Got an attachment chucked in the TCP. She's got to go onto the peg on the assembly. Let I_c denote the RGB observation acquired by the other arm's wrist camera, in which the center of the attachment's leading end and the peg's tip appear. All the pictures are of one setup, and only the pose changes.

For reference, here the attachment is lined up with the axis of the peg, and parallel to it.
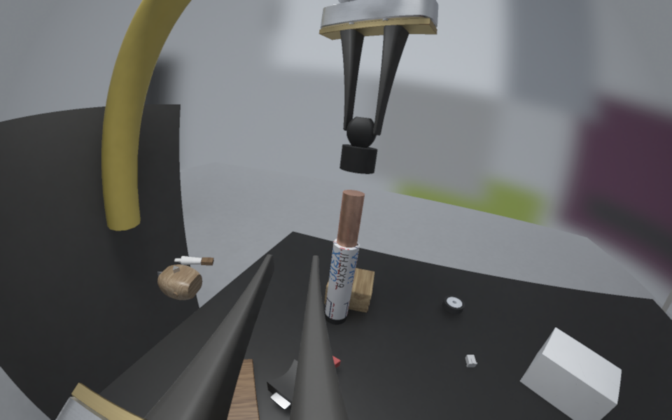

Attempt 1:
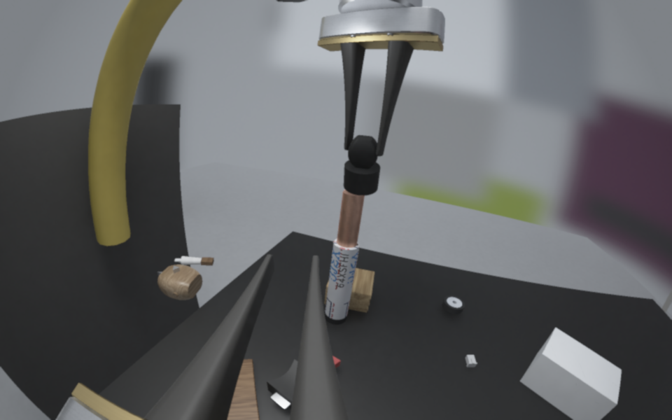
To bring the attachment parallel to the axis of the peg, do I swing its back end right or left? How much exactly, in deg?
right, 2.9°
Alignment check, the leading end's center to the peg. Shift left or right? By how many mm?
left, 5.5 mm
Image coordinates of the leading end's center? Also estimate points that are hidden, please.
(360, 186)

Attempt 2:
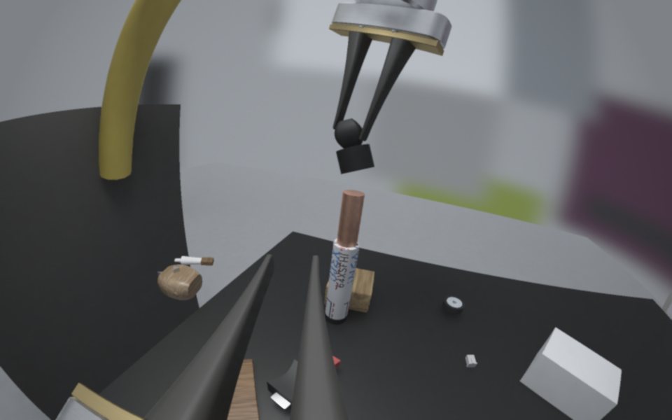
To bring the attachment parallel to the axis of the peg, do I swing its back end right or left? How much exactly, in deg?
right, 20.3°
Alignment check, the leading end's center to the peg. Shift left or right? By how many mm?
left, 0.9 mm
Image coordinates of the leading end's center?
(357, 170)
